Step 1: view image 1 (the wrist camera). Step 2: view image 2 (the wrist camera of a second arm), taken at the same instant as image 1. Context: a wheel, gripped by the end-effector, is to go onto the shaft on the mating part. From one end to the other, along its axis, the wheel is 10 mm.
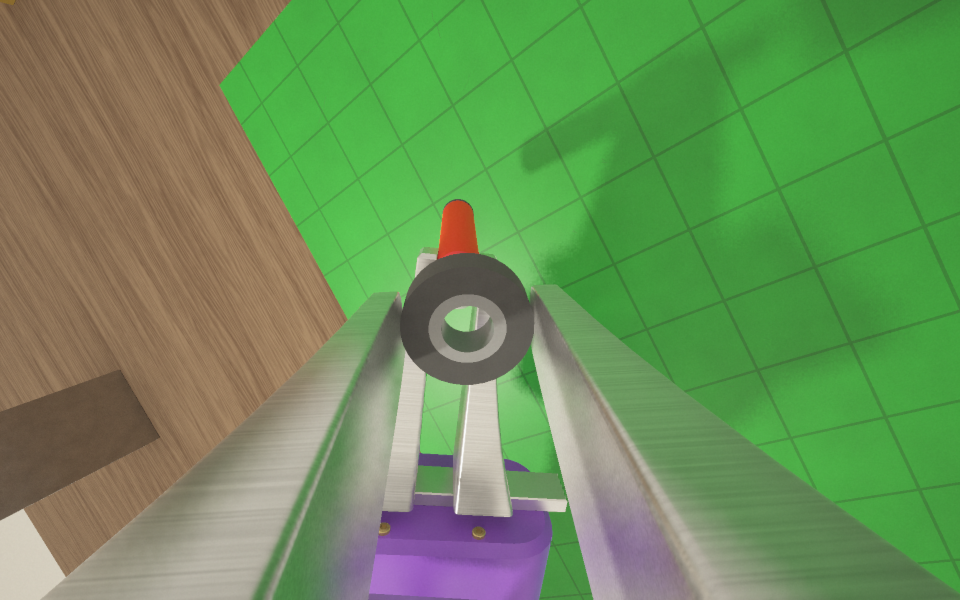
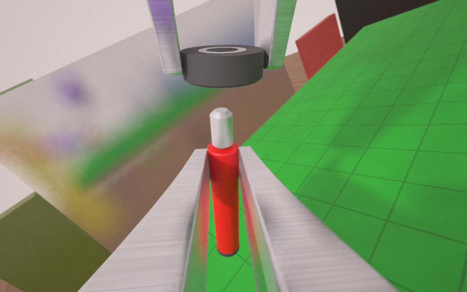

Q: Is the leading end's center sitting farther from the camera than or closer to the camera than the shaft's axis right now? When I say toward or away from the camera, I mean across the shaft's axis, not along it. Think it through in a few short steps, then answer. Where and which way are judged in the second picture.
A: The second picture: leading end at (223, 77), shaft at (220, 110)
The first picture: leading end at (466, 310), shaft at (459, 296)
Let g be the gap along the axis, d the offset away from the second picture's camera, and s the offset to the right in the second picture
s ≈ 1.7 mm
In the second picture it looks 12.9 mm out along the axis: 0.93 g + 0.37 d = 12.9
In the first picture it looks 3.5 mm out along the axis: 0.41 g - 0.9 d + 0.12 s = 3.5
Solving: g = 13.0 mm, d = 2.2 mm
Answer: Farther

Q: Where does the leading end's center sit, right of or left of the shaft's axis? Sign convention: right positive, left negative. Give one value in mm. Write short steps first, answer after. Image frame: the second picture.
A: Leading end at (223, 77), shaft at (220, 110)
Gap along the axis ≈ 13.0 mm
Pushed straight on, it lands at (224, 107)
Its miss has a component of 3.9 px right
Scale that way ≈ 2.33 px/mm
Offset = 3.9 / 2.33 = 1.7 mm
Answer: 1.7

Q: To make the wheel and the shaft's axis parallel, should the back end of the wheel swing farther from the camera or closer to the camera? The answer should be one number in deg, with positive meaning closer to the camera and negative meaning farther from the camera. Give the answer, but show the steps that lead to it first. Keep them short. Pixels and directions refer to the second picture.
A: If it were straight, the wheel would be seen about 77° from end-on
It's seen about 77° from end-on
Its back end leans 77 - 77 = 0°
Answer: 0
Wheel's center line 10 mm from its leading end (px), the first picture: (467, 329)
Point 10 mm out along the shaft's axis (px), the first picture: (459, 312)
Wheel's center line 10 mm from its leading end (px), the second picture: (222, 50)
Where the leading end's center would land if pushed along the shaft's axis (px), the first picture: (465, 289)
